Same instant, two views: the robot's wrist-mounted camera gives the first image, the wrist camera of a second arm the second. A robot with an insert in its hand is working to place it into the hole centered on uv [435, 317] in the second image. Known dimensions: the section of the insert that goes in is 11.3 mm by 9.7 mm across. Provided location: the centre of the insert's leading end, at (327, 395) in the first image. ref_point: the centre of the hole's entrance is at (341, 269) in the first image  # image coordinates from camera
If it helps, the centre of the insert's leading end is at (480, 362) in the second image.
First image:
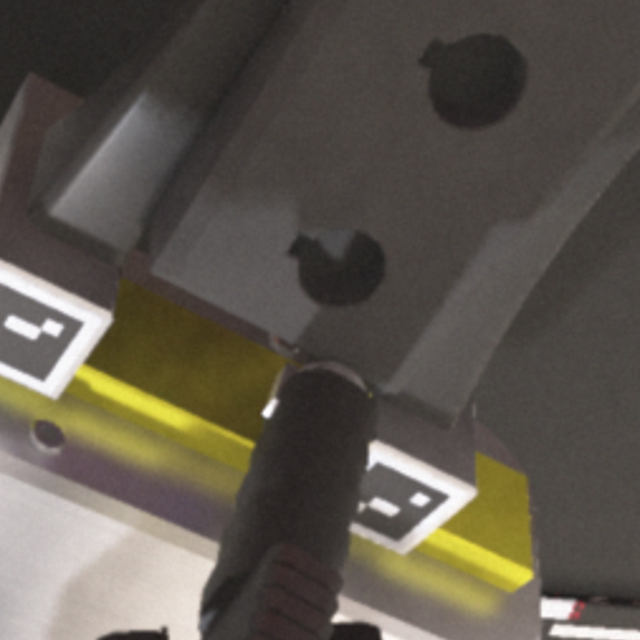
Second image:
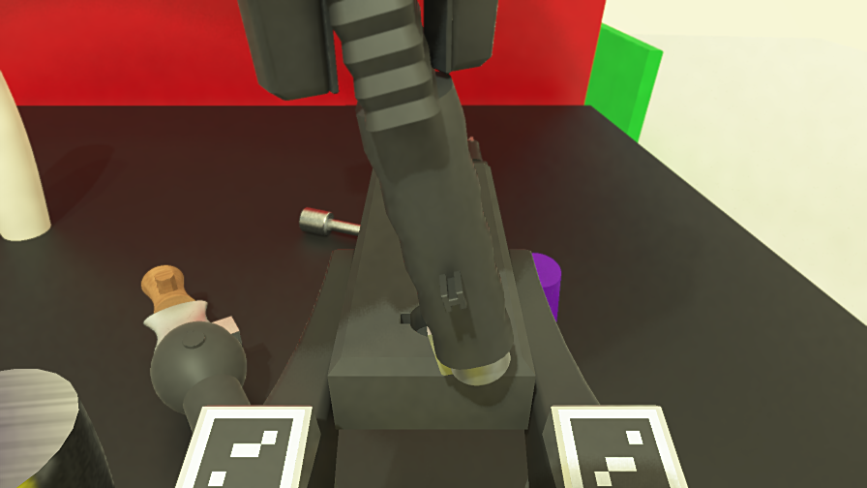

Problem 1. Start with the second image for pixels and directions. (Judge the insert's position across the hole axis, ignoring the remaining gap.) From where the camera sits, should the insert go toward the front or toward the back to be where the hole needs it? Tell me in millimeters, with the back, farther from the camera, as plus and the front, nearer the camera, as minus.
+13.4 mm
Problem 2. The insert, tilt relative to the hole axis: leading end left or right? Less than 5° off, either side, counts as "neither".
right
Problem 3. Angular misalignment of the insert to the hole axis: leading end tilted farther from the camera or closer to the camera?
farther
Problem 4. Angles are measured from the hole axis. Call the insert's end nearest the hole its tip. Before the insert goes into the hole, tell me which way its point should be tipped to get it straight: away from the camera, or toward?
Toward
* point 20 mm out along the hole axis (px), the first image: (358, 371)
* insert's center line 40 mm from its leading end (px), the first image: (270, 594)
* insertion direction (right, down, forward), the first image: [-0.02, -0.70, 0.71]
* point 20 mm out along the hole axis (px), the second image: (436, 224)
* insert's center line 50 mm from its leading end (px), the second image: (390, 47)
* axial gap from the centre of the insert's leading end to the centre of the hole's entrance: 2.6 mm
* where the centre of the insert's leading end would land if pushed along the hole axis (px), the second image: (479, 374)
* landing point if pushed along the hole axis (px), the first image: (326, 383)
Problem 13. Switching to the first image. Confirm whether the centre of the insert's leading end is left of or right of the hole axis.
left
